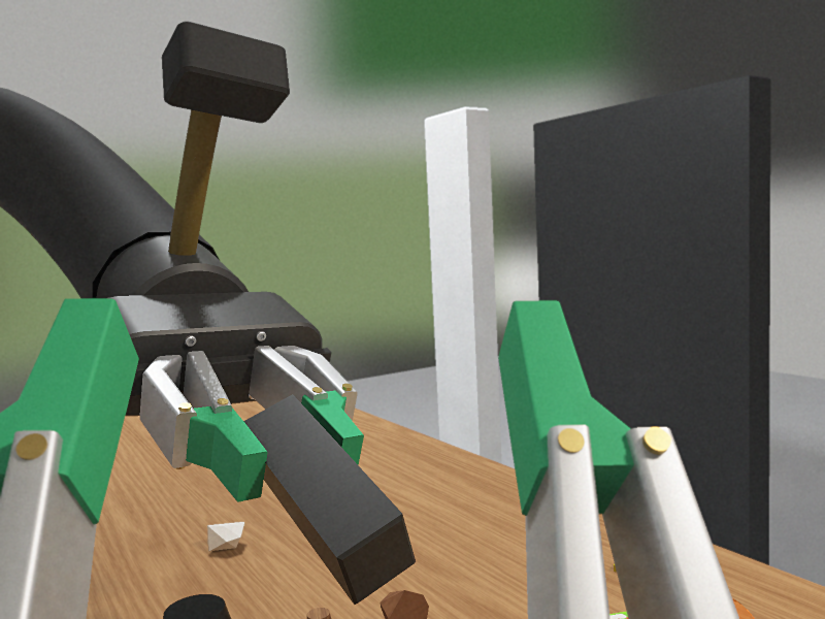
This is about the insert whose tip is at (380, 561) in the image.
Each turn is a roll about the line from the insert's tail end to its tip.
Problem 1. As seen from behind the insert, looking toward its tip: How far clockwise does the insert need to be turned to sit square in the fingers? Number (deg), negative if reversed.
-25
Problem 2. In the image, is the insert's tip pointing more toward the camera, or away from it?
Toward
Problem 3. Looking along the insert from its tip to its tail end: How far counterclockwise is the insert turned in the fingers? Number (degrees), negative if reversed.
25
